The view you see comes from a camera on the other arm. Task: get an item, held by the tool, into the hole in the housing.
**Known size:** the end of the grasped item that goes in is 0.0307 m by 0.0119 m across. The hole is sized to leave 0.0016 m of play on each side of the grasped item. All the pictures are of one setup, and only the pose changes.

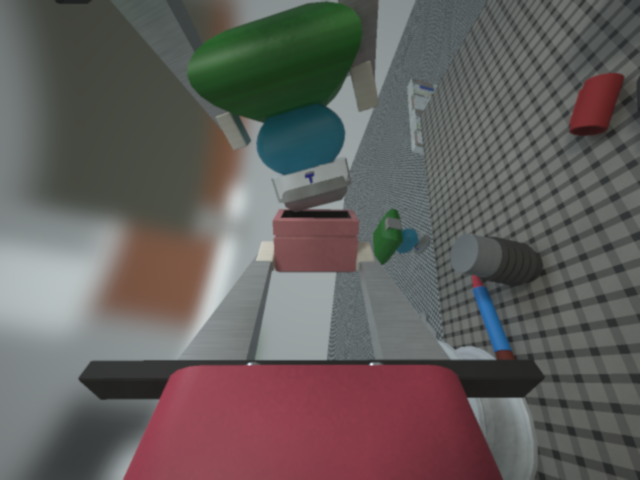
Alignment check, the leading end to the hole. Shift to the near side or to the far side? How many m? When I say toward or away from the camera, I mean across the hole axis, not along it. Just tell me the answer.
0.0019 m to the near side
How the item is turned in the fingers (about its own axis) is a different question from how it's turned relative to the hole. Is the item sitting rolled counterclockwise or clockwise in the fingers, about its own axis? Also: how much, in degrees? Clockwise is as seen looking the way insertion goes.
15° counterclockwise
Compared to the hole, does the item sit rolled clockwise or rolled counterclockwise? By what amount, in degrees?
0°
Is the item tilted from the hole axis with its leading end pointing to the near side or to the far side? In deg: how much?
1° to the far side
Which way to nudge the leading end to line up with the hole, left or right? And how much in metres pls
0.0011 m left
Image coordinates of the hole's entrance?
(316, 214)

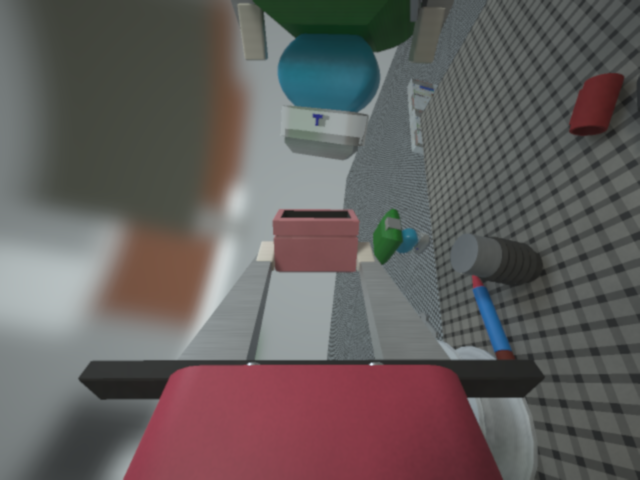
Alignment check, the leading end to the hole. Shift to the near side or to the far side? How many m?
0.0029 m to the far side
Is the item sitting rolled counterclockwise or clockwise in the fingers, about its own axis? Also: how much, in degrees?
19° clockwise
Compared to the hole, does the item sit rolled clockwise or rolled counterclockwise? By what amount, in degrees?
19° clockwise
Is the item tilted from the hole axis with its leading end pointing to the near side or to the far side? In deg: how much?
3° to the far side
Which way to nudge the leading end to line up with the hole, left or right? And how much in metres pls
0.0020 m left
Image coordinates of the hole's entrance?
(316, 214)

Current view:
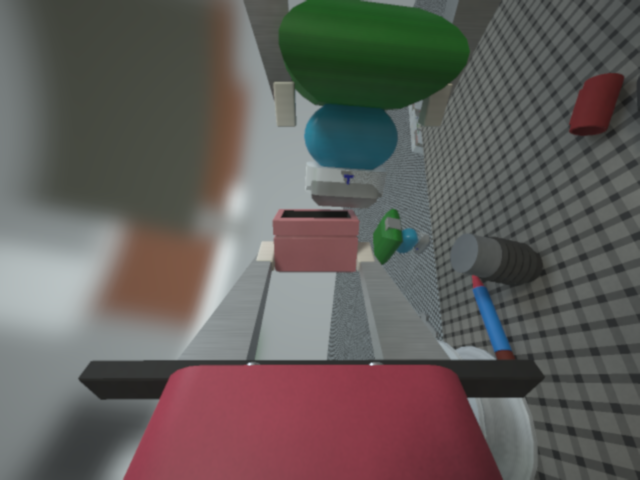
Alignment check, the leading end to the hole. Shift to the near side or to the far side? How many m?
0.0001 m to the far side
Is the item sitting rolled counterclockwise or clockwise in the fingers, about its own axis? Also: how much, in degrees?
0°
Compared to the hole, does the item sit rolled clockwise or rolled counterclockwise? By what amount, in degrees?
3° counterclockwise
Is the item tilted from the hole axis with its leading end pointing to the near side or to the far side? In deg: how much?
5° to the far side
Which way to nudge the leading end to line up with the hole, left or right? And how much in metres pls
0.0127 m left
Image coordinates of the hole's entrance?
(316, 214)

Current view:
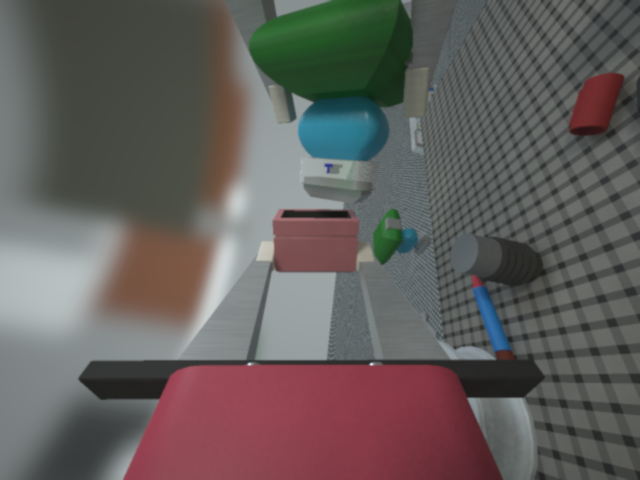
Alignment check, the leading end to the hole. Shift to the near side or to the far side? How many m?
0.0016 m to the far side
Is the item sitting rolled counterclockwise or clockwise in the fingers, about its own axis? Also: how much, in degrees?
7° clockwise
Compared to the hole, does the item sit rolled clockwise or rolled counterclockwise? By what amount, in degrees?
34° clockwise
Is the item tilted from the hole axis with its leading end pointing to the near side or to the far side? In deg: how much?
4° to the near side
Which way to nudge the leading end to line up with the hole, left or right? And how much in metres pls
0.0096 m left
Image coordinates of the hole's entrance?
(316, 214)

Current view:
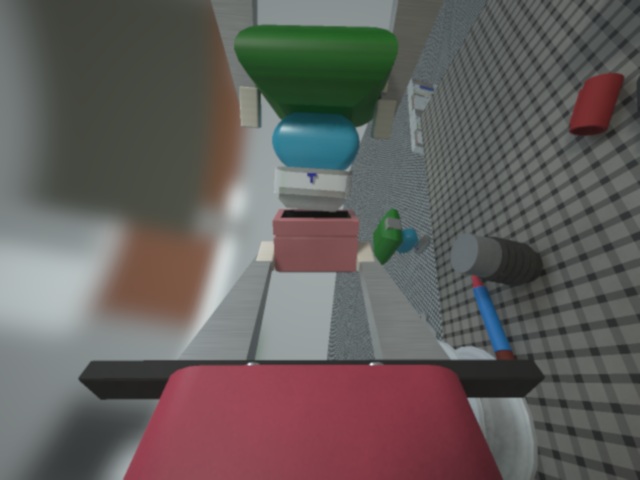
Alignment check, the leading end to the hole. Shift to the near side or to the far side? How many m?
0.0023 m to the far side
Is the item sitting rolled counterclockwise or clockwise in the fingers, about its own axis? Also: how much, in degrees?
6° clockwise
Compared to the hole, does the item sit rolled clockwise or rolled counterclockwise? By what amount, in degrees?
6° clockwise
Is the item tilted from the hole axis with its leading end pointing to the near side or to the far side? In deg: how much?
13° to the near side
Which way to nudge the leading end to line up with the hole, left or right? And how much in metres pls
0.0020 m right
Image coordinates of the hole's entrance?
(316, 214)

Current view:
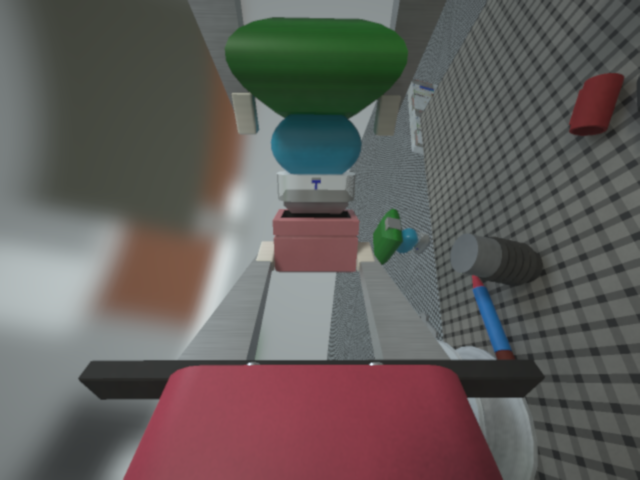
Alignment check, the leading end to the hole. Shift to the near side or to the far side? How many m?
0.0000 m
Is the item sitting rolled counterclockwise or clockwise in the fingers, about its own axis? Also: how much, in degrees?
0°
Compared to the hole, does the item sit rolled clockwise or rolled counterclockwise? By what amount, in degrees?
0°
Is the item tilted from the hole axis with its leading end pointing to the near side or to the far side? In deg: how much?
0°
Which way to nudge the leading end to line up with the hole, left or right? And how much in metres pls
0.0000 m
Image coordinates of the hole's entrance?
(316, 214)

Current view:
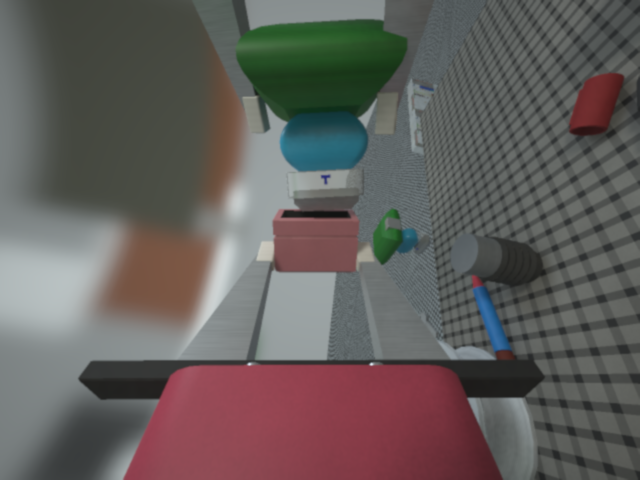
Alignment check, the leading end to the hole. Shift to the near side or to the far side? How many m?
0.0002 m to the far side
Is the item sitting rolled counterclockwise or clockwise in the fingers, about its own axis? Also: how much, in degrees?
17° counterclockwise
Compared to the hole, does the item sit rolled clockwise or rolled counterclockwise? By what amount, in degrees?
1° clockwise
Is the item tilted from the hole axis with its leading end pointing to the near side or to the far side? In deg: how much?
7° to the near side
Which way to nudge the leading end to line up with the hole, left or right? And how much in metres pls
0.0052 m left
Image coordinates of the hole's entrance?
(316, 214)

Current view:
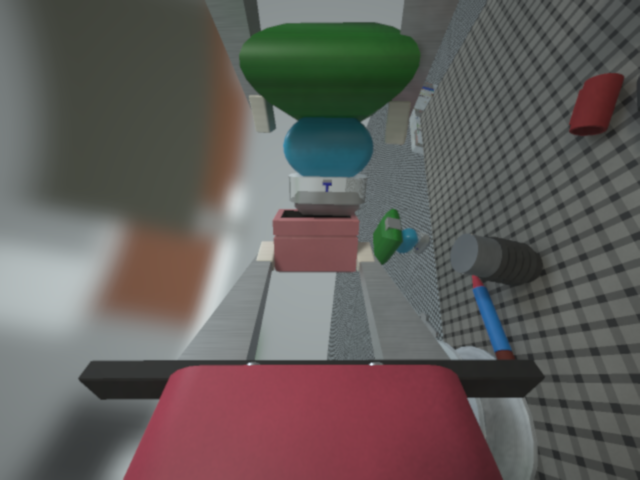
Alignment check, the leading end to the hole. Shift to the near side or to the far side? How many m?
0.0005 m to the near side
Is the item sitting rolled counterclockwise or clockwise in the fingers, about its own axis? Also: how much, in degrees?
17° counterclockwise
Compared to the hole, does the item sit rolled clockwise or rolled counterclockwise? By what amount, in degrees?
4° clockwise
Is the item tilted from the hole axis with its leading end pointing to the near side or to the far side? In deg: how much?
0°
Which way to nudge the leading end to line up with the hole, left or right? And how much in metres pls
0.0055 m left
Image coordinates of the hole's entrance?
(316, 214)
